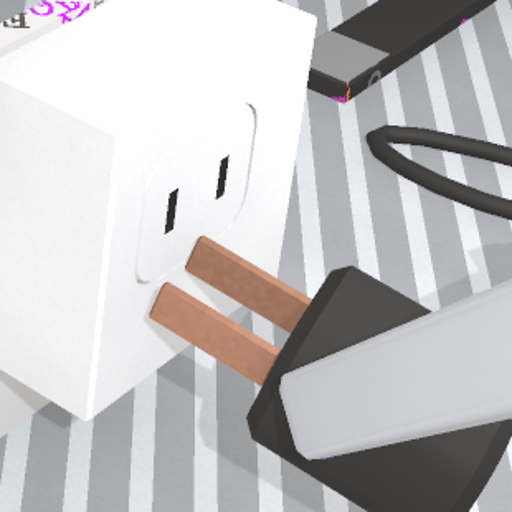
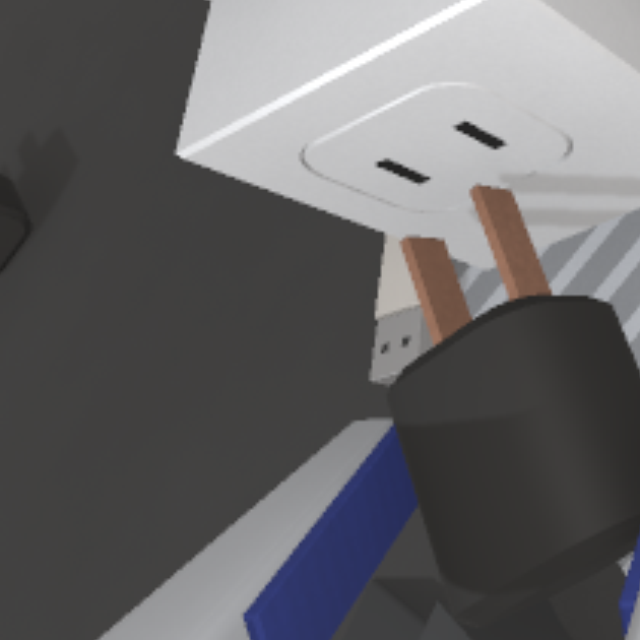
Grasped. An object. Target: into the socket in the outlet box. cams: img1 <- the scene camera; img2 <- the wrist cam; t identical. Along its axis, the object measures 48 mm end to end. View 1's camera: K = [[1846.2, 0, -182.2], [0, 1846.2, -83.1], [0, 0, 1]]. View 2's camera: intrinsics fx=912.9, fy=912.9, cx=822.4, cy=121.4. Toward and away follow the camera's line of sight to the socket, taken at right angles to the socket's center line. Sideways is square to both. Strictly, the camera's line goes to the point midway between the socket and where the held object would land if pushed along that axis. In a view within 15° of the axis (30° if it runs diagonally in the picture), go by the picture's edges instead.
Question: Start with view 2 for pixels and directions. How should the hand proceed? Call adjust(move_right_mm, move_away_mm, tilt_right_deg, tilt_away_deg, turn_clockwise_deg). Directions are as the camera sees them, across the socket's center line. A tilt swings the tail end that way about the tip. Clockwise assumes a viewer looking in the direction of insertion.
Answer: adjust(-2.1, -11.5, -19, -1, 1)
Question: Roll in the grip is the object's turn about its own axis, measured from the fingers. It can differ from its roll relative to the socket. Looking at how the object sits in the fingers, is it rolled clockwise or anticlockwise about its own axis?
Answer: anticlockwise
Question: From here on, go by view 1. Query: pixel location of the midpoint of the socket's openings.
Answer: x=197, y=194
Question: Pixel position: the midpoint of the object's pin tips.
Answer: x=174, y=274
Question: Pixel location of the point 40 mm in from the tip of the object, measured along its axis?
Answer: x=435, y=431
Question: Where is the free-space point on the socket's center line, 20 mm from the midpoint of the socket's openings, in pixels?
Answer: x=319, y=254
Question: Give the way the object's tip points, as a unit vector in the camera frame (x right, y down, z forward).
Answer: [-0.81, -0.46, 0.36]
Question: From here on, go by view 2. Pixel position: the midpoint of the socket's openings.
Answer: x=441, y=154
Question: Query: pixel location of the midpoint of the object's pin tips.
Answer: x=455, y=213
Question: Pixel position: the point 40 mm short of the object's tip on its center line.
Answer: x=561, y=506
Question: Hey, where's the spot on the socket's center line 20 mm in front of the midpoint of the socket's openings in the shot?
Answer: x=431, y=307
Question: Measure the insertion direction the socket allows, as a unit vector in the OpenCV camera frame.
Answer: [-0.16, -0.84, 0.52]
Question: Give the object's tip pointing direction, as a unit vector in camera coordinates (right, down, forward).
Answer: [-0.45, -0.82, 0.36]
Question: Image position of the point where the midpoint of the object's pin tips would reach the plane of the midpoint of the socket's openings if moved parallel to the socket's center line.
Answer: x=456, y=198
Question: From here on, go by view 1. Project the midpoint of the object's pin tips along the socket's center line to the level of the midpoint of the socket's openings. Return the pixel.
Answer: x=161, y=267
